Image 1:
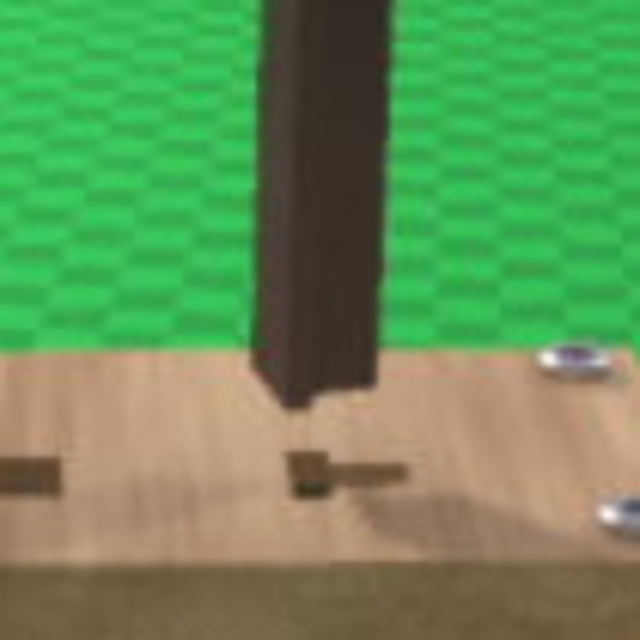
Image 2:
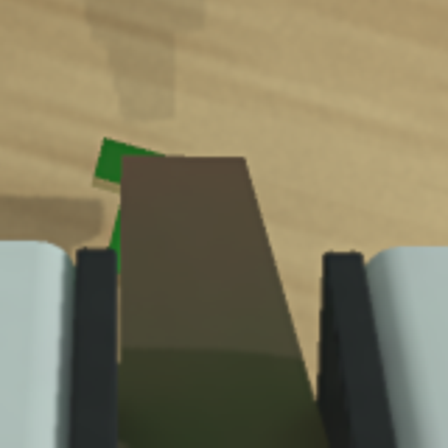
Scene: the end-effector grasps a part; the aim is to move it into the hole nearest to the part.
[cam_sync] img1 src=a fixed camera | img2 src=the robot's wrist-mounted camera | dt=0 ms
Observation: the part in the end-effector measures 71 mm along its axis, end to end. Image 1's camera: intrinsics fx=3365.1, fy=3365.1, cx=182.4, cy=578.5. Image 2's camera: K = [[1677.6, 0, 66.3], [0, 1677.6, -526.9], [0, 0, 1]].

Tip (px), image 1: [318, 386]
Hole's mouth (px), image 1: [349, 474]
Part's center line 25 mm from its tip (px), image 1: [329, 73]
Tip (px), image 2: [183, 219]
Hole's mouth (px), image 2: [150, 222]
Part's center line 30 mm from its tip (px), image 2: [203, 387]
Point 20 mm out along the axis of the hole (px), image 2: [177, 322]
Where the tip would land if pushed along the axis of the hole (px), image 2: [173, 191]
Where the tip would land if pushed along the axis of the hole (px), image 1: [316, 469]
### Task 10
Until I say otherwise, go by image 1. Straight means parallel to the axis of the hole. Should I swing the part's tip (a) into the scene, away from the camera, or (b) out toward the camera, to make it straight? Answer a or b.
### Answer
b
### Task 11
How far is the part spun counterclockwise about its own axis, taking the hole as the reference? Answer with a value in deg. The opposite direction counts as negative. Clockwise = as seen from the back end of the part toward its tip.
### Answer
15
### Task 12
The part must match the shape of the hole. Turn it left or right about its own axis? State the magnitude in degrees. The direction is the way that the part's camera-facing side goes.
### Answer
Left, 15 deg
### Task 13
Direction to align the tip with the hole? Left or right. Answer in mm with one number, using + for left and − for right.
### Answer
-2.5
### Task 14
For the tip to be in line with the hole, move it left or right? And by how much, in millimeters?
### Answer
Right, 2.5 mm
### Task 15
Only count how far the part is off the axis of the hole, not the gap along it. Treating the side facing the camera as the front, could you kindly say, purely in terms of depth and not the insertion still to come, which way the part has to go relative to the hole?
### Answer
Toward the front
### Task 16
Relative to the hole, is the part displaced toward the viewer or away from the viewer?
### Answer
Away from the viewer
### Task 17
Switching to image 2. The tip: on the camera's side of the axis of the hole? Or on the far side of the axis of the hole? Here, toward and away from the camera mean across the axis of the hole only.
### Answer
Camera's side
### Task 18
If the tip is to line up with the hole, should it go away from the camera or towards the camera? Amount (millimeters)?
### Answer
Away, 1.4 mm
